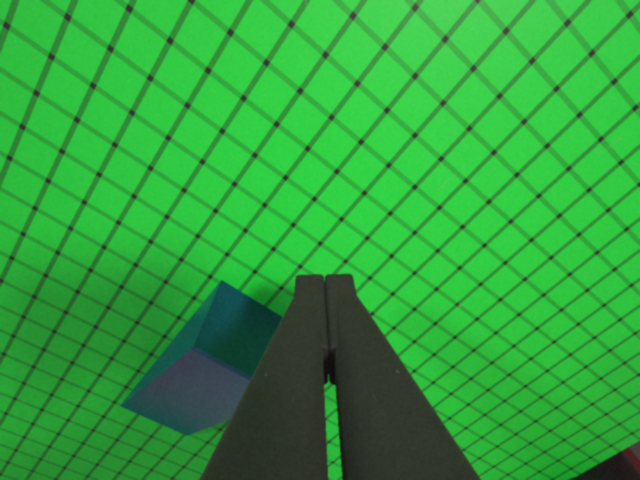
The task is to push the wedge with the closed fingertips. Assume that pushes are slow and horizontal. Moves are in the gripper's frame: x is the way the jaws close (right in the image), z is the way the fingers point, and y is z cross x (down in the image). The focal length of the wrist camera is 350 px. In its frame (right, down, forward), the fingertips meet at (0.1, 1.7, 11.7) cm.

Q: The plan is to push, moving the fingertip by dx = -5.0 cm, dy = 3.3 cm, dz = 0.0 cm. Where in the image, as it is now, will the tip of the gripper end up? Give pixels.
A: (190, 367)

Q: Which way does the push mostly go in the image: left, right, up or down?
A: left

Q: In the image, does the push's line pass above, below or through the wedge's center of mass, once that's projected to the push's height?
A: Above it

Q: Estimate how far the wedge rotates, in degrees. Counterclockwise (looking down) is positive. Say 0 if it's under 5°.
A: 18
